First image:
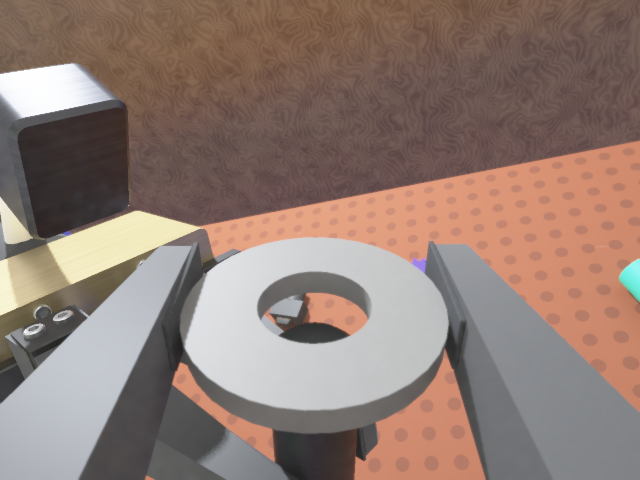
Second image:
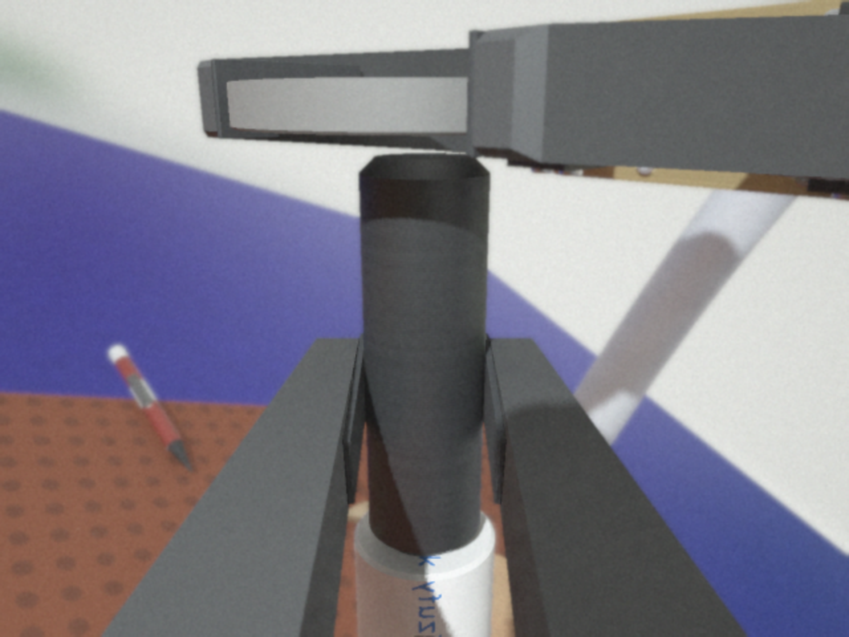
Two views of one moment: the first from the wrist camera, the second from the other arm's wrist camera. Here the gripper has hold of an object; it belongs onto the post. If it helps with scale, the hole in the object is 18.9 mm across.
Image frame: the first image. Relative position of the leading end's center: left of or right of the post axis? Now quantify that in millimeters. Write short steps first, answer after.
Leading end at (314,326), post at (314,345)
Gap along the axis ≈ 3.3 mm
Pushed straight on, it lands at (314,341)
Its miss has a component of 0.5 px right
Scale that way ≈ 5.79 px/mm
Offset = 0.5 / 5.79 = 0.1 mm
=> 0.1 mm right

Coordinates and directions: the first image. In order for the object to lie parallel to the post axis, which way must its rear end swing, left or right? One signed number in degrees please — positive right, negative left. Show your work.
Leading end at (314,326)
10 mm back along its center line: (314,278)
If it were straight, that would be at (314,278)
The difference has a component of 0.2 px left
At about 6.26 px/mm, that's 0.2 / 6.26 = 0.0 mm
Its rear end leans asin(0.0 / 10) = 0° that way
=> 0

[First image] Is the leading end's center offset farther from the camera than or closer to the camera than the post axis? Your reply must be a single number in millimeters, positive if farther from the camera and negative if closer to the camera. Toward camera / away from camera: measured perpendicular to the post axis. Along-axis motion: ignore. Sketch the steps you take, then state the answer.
The first image: leading end at (314,326), post at (314,345)
The second image: leading end at (417,127), post at (424,156)
Let g be the gap along the axis, d the offset away from the first image's camera, and s the offset to the right in the first image
s ≈ 0.1 mm
In the first image it looks 3.2 mm out along the axis: 0.73 g + 0.68 d = 3.2
In the second image it looks 3.3 mm out along the axis: 1.0 g - 0.05 d + 0.05 s = 3.3
Solving: g = 3.4 mm, d = 1.1 mm
=> 1.1

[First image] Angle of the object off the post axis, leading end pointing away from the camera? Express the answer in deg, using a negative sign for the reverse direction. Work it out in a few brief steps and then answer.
If it were straight, the object would be seen about 49° from end-on
It's seen about 49° from end-on
Its rear end leans 49 - 49 = 0°
=> 0
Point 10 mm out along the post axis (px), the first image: (314,299)
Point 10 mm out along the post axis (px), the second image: (424,68)
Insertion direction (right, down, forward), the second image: [0.00, 0.95, 0.31]
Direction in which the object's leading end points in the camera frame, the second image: [0.00, 0.95, 0.31]
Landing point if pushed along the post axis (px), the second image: (417,156)
